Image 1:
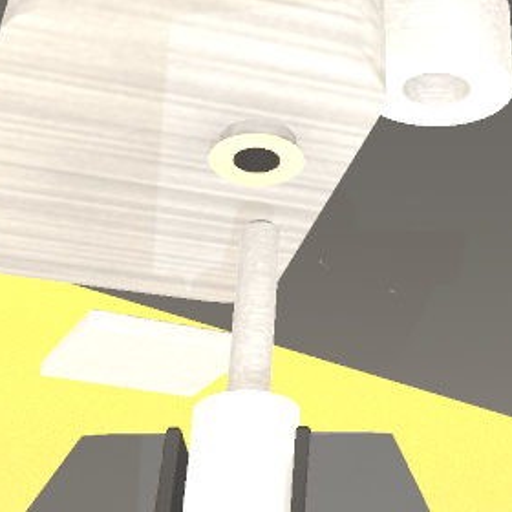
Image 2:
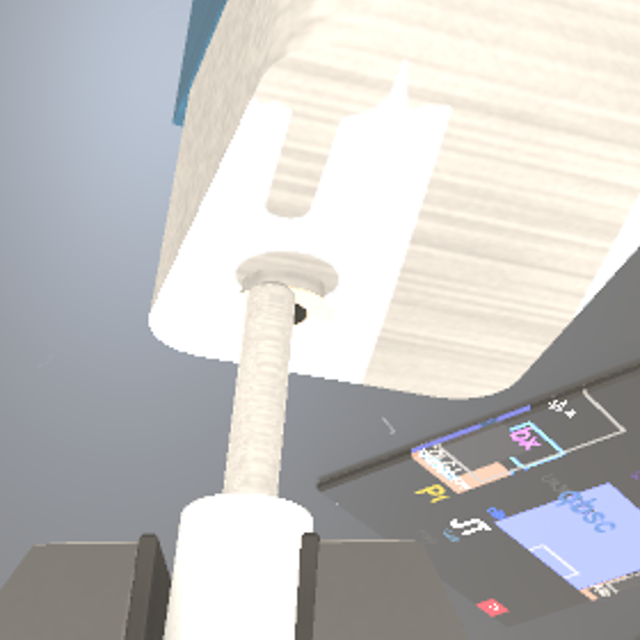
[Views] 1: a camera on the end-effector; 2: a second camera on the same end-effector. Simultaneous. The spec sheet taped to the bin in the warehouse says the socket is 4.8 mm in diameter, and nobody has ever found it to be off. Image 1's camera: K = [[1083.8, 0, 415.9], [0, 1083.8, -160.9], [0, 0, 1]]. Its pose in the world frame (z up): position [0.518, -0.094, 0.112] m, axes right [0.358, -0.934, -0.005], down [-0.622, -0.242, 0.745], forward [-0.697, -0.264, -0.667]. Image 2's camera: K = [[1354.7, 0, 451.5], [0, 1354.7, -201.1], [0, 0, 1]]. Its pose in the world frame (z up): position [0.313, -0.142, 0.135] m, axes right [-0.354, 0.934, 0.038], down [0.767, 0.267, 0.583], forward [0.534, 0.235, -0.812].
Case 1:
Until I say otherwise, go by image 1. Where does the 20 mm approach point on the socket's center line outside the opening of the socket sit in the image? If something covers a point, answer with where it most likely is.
(239, 367)

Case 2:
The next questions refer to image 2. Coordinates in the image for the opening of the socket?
(280, 312)

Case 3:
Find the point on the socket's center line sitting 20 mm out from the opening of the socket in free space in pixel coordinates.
(255, 557)

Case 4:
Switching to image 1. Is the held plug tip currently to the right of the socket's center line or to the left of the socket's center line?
right

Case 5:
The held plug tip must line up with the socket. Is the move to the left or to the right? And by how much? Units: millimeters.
0.9 mm left

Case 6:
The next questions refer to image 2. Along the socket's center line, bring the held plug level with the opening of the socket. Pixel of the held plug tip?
(275, 262)

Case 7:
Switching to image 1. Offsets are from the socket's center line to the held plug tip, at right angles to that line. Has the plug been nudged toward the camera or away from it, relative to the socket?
Away from it

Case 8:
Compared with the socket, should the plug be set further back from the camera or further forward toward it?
Further forward

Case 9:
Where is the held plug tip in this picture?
(260, 226)

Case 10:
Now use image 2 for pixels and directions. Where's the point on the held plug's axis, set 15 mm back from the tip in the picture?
(252, 477)

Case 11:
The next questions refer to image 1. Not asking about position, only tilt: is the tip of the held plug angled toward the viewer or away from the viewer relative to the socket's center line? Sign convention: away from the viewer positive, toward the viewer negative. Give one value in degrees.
0

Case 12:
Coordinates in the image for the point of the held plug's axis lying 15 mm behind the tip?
(249, 377)

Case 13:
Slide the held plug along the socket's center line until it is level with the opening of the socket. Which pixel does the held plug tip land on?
(262, 204)

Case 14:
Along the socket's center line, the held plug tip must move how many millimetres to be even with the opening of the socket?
2.4 mm

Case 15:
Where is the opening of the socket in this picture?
(256, 160)

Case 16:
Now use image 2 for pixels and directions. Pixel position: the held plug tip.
(272, 289)

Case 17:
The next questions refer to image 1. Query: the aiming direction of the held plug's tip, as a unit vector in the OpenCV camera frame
[-0.04, -0.67, 0.74]

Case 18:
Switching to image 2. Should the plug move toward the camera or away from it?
away

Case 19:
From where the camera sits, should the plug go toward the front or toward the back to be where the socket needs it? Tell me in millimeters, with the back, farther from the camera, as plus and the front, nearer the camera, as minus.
+8.5 mm
